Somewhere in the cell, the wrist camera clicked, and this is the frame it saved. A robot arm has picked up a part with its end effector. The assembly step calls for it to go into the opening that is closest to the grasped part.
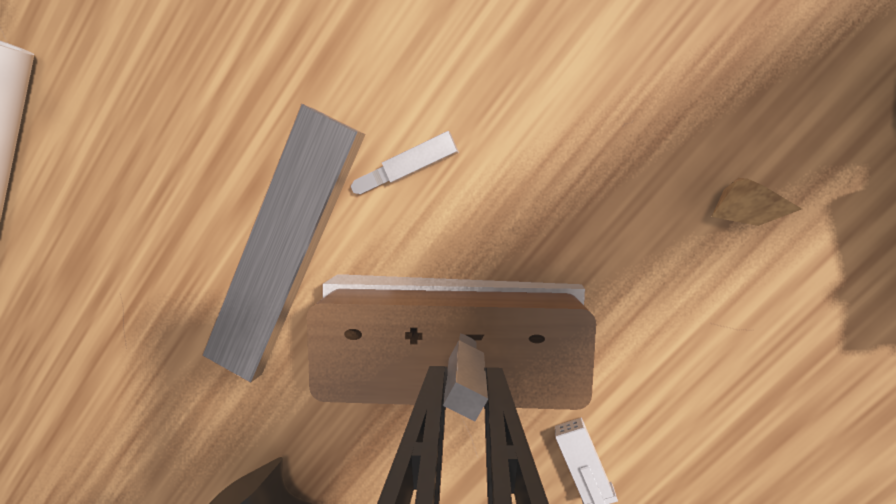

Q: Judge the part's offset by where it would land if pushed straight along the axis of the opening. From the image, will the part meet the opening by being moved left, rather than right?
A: No
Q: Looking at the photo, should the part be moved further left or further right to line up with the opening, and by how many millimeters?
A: Further right, 2.4 mm
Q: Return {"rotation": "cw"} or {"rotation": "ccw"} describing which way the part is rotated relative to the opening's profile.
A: {"rotation": "cw"}
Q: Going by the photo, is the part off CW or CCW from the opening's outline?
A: It's off 26.6° CW.
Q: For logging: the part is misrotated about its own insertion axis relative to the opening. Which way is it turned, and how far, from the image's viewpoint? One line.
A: clockwise 26.6 degrees
